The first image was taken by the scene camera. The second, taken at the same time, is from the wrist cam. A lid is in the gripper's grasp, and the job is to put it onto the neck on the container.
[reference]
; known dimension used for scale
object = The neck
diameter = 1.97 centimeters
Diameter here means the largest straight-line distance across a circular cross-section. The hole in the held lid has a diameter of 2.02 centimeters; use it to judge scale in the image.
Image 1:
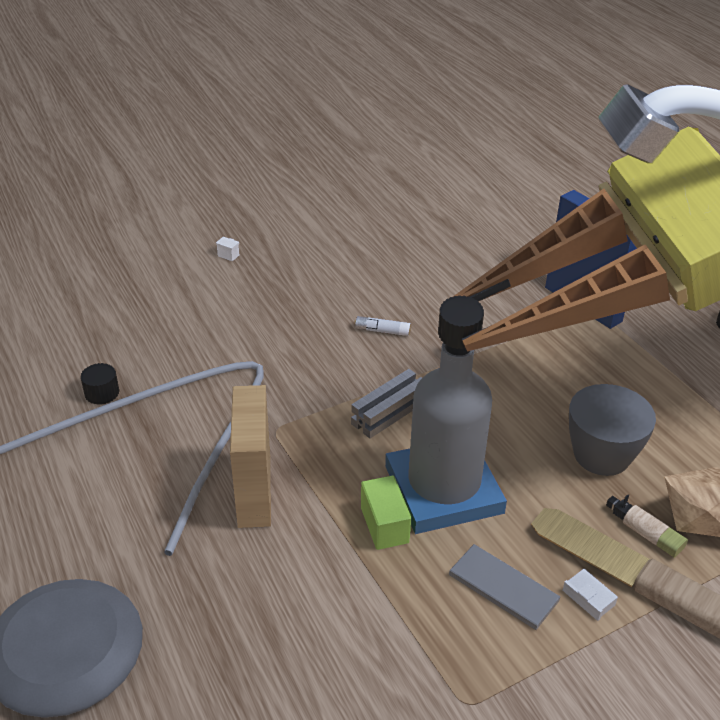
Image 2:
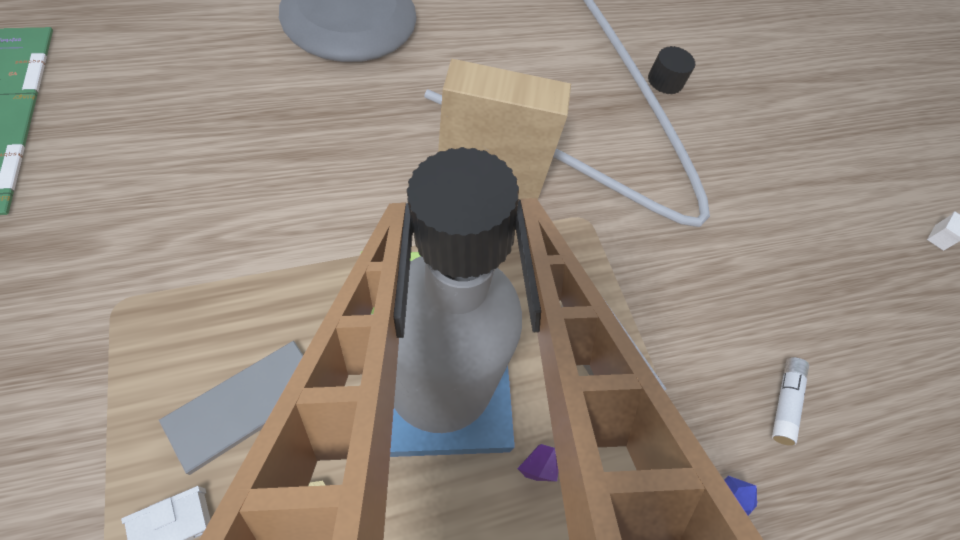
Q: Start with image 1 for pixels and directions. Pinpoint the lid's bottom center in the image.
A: (459, 333)

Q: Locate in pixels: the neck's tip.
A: (458, 346)

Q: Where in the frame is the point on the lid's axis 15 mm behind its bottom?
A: (461, 315)

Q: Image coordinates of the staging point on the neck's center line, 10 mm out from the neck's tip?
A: (459, 333)

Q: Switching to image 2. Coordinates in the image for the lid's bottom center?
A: (464, 235)

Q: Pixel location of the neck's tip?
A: (461, 255)

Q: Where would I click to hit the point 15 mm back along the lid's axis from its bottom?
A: (463, 199)

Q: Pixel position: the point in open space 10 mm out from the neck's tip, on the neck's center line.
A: (464, 236)

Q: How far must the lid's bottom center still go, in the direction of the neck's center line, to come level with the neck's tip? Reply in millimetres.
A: 11 mm

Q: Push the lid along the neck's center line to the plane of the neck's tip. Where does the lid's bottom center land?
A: (461, 255)

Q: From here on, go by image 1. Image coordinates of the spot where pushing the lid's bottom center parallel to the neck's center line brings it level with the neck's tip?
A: (458, 346)

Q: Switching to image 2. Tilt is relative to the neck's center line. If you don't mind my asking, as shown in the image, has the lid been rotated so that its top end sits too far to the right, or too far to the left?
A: Its top end sits 7° too far to the left.

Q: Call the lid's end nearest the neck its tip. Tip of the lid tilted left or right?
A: Right

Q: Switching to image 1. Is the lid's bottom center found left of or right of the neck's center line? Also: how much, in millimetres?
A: 0 mm
